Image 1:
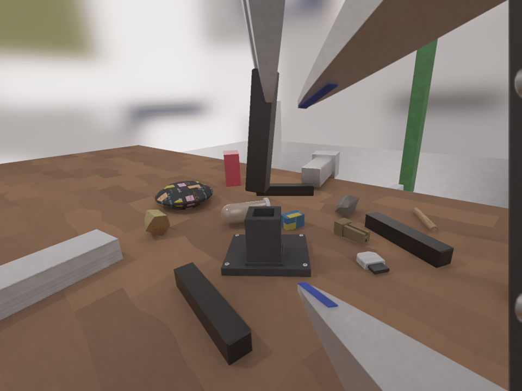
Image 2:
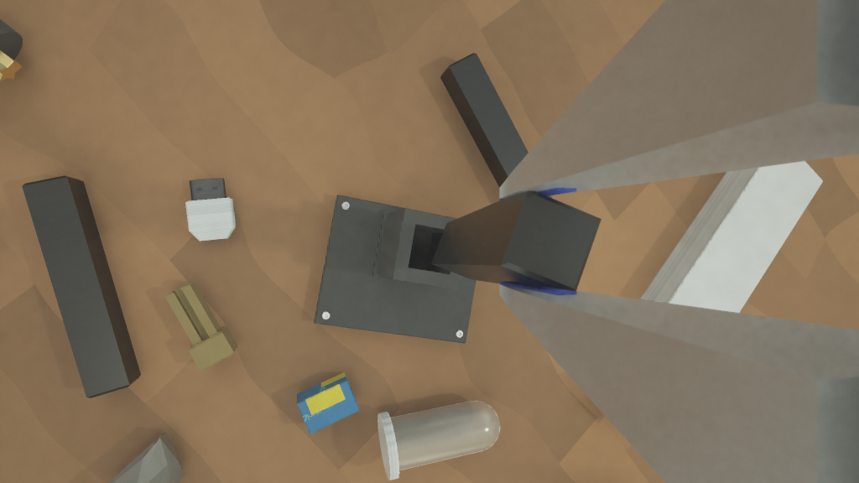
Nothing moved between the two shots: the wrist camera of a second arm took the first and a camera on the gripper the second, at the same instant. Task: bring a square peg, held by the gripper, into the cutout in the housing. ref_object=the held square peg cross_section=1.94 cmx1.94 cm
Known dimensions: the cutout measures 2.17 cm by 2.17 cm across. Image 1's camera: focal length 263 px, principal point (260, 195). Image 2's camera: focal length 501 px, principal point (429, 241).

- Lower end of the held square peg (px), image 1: (257, 189)
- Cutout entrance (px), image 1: (263, 212)
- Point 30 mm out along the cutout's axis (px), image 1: (262, 184)
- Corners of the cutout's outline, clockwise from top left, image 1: (254, 208), (274, 208), (273, 216), (252, 216)
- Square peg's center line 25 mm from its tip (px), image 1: (259, 165)
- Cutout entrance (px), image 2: (433, 249)
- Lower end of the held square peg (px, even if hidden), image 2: (458, 251)
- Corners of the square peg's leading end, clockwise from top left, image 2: (447, 226), (482, 240), (469, 276), (434, 262)
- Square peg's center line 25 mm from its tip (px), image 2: (471, 250)
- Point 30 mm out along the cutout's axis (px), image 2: (451, 250)
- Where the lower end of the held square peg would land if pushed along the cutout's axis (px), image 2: (443, 250)
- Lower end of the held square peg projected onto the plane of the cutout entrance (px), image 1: (258, 212)
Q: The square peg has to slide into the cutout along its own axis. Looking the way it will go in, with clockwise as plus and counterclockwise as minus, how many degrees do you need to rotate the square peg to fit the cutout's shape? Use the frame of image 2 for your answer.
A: -11°
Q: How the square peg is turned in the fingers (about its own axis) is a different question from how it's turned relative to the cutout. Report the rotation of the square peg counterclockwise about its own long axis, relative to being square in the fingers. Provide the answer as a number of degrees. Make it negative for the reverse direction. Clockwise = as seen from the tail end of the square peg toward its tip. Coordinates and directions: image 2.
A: -21
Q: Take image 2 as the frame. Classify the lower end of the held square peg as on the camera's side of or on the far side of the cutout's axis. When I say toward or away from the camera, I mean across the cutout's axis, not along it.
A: Far side
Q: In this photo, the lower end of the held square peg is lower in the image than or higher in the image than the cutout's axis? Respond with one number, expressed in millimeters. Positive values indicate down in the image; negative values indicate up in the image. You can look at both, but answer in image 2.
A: 0.3
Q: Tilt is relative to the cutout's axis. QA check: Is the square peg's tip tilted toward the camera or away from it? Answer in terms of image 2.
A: The tip is tilted 6° away from the camera.
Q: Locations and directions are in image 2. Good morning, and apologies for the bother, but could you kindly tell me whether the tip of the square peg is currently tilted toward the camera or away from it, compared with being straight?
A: Away
